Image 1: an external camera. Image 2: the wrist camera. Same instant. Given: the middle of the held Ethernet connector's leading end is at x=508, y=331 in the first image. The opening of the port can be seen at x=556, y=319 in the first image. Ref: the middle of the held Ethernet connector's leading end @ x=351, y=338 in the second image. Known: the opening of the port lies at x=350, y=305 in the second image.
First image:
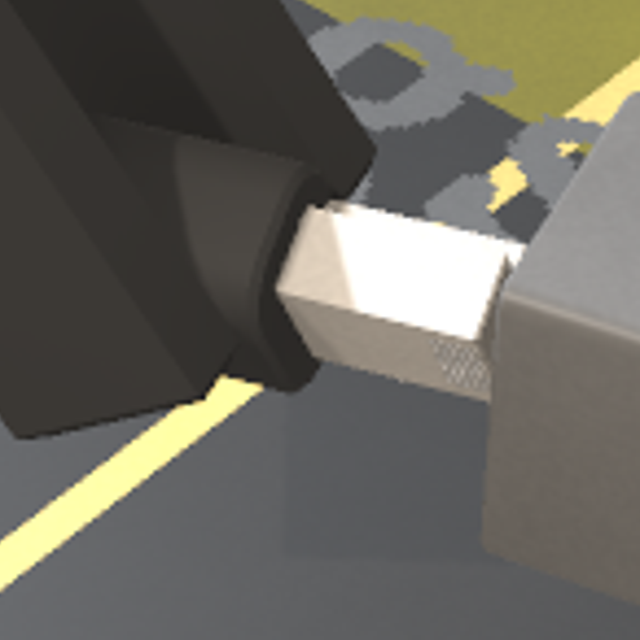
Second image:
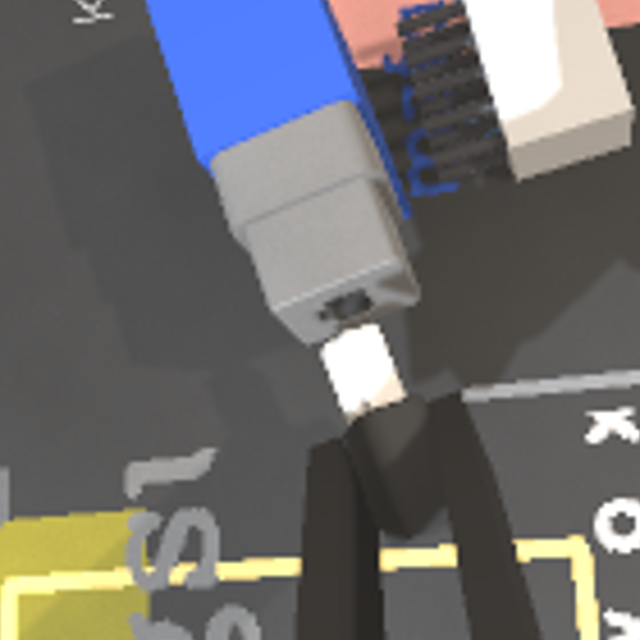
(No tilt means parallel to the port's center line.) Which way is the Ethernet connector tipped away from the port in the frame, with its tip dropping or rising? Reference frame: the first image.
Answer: rising

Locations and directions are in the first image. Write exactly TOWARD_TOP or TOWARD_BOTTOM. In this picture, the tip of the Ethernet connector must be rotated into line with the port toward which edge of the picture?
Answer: TOWARD_BOTTOM

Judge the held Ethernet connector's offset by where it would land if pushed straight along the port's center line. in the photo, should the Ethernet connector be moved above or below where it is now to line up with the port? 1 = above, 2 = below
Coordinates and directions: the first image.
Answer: 1

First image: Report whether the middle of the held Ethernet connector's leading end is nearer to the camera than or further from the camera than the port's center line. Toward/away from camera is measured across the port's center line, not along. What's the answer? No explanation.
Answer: further

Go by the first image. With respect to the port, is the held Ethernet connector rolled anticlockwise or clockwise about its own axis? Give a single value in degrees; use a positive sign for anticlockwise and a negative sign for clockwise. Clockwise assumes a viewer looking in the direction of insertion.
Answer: -26

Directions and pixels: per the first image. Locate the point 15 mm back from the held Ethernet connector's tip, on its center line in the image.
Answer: x=308, y=282

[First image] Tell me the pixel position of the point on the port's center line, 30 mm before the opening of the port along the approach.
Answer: x=155, y=189

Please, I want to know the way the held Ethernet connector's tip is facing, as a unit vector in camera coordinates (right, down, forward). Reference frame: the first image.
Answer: [0.90, 0.21, -0.38]

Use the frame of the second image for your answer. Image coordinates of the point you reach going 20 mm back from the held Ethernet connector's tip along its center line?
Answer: x=391, y=440

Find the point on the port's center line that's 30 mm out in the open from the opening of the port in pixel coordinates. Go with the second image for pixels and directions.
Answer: x=406, y=463

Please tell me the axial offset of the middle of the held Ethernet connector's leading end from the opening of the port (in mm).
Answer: 4.2

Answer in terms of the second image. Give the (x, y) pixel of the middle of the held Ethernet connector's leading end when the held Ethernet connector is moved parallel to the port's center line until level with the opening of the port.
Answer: x=344, y=317

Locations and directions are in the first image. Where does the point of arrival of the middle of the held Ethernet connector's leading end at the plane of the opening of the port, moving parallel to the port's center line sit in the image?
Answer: x=565, y=350
